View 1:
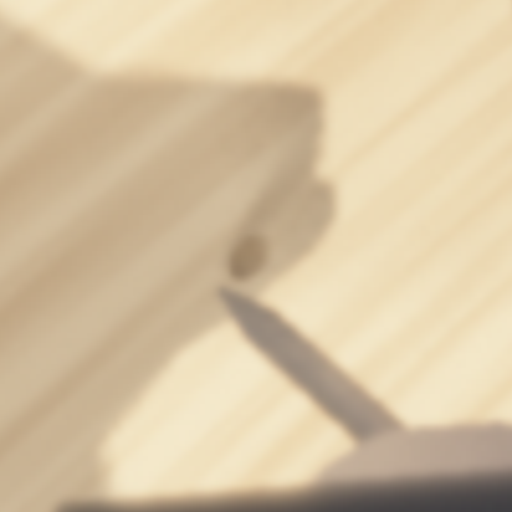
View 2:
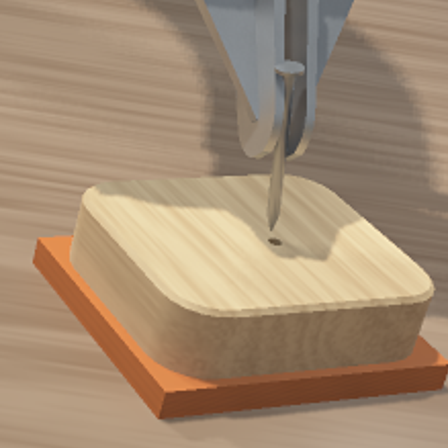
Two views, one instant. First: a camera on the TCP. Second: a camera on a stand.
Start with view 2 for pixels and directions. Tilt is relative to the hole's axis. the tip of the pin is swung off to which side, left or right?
right
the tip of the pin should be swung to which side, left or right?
left
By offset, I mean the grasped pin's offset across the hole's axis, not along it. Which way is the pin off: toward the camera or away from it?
Away from the camera, 3 mm.
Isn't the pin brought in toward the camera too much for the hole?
No
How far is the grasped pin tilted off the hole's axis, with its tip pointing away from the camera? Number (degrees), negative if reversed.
5
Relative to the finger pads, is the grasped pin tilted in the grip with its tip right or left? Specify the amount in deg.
10° right
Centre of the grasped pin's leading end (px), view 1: (219, 289)
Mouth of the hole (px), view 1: (249, 257)
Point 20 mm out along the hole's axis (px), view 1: (443, 393)
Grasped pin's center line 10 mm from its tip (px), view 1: (314, 373)
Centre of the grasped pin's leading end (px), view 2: (271, 230)
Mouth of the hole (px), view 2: (275, 241)
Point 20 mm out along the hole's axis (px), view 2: (297, 168)
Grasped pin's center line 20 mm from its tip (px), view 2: (279, 157)
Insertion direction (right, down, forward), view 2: [-0.14, 0.86, 0.48]
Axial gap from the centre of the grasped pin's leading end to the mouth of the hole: 1 mm
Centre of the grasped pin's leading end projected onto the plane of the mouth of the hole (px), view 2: (270, 234)
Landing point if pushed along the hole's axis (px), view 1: (210, 282)
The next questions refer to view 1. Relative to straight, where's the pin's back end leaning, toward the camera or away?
It's leaning away from the camera.
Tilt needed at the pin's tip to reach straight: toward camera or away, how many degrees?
Away, 8°
